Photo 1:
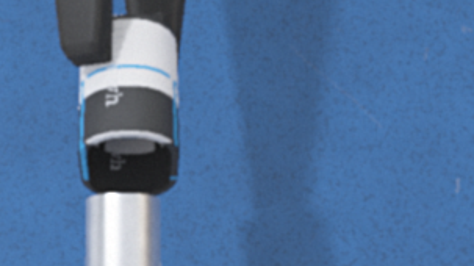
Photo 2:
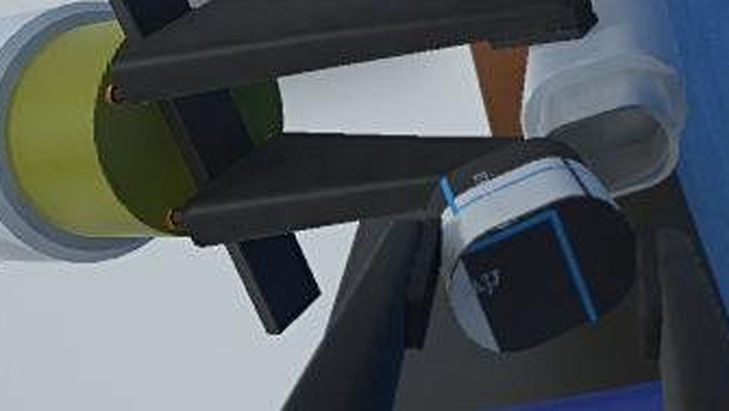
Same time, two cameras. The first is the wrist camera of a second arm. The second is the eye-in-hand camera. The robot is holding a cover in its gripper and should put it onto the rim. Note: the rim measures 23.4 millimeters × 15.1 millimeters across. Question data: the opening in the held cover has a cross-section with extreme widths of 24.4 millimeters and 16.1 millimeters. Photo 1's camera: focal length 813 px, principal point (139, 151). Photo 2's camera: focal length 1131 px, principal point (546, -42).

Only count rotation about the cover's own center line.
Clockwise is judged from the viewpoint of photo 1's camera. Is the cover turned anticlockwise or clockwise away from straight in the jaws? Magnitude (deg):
clockwise, 22 deg
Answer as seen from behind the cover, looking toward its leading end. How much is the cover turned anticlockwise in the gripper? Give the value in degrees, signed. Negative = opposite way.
+22
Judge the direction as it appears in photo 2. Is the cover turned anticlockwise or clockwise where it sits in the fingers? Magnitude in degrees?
anticlockwise, 22 deg
